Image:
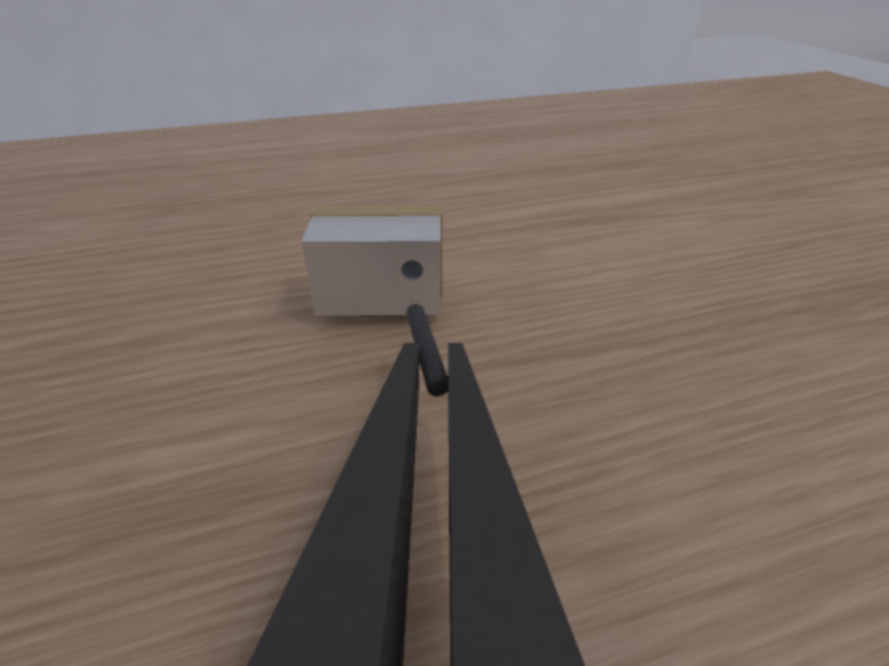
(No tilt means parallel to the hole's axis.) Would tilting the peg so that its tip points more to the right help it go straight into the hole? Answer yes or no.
yes
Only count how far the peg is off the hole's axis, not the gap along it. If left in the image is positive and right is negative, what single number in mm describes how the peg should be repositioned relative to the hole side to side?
+1.9 mm
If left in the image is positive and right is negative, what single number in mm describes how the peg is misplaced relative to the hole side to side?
-1.9 mm
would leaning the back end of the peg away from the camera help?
yes
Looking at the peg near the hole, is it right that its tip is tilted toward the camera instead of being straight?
No
